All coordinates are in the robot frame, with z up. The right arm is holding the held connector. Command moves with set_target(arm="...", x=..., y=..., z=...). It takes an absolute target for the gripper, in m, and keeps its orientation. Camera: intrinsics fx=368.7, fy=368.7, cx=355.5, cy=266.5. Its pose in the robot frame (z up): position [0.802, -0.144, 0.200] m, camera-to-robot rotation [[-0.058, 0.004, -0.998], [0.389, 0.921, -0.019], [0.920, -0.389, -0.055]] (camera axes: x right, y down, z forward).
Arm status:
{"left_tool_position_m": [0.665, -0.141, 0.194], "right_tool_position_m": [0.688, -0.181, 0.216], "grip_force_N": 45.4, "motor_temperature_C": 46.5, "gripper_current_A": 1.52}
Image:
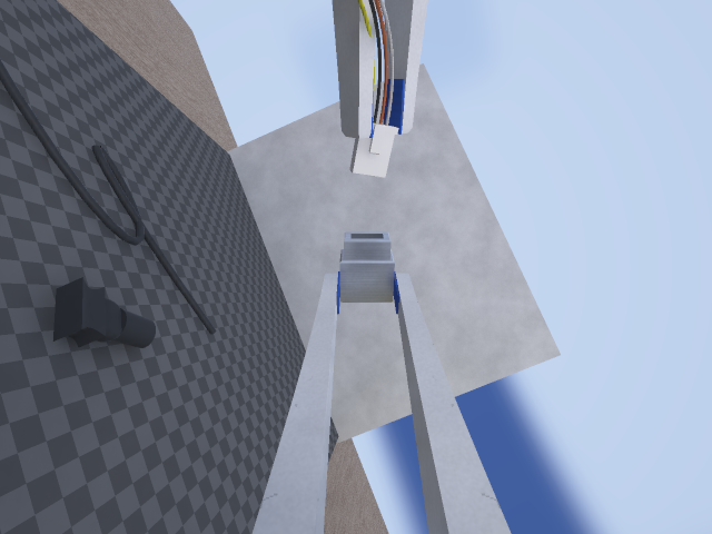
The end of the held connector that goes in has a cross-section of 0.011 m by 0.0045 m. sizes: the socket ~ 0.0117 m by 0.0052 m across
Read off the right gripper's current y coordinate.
-0.181
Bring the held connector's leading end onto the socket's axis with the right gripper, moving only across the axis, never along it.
set_target(arm="right", x=0.684, y=-0.183, z=0.217)
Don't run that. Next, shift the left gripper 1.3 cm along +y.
set_target(arm="left", x=0.665, y=-0.128, z=0.194)
